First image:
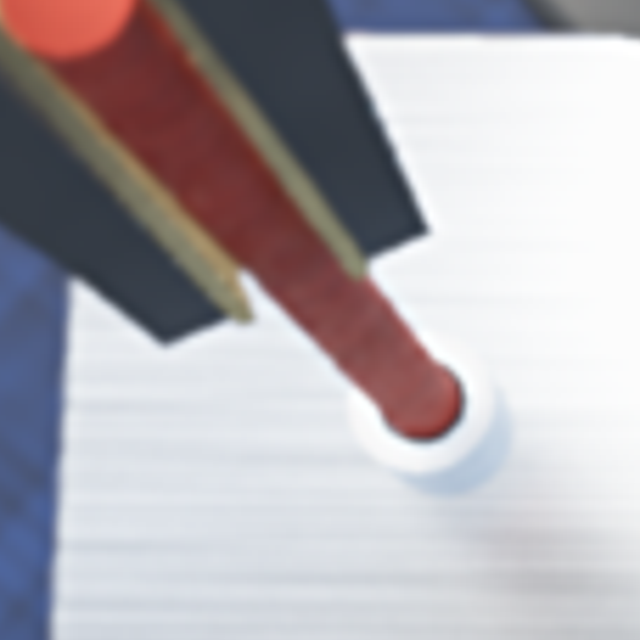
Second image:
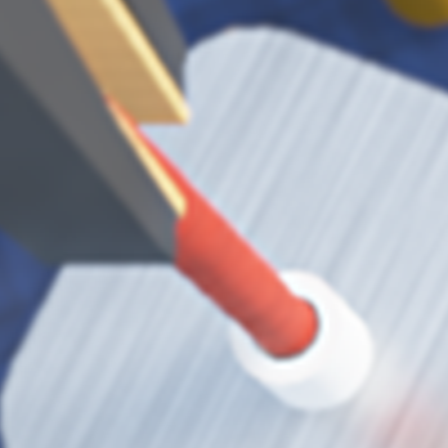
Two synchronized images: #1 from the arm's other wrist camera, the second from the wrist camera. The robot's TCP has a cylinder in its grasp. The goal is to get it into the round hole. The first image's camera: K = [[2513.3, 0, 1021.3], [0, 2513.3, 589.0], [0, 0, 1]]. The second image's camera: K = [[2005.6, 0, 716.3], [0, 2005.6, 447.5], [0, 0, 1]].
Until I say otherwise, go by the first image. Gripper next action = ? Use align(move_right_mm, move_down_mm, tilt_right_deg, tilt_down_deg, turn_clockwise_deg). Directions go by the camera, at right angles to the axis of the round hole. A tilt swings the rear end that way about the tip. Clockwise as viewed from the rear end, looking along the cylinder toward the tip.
align(0.0, 0.0, 0, 0, 0)
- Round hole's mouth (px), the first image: (421, 400)
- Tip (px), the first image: (420, 400)
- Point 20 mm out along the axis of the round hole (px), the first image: (342, 310)
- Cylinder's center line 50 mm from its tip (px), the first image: (162, 103)
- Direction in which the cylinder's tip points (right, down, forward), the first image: [-0.04, 0.15, 0.99]
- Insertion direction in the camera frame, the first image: [-0.04, 0.15, 0.99]
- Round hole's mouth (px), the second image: (286, 327)
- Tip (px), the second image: (285, 326)
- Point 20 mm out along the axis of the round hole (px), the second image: (191, 234)
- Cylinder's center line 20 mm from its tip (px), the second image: (189, 234)
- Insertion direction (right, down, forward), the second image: [0.09, 0.23, 0.97]
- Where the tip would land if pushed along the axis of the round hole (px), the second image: (286, 327)
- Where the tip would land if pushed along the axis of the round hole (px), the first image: (421, 400)

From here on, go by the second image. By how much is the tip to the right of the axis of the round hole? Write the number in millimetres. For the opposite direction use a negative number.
0.0

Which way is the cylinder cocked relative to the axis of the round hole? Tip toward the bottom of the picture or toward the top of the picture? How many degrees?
0°
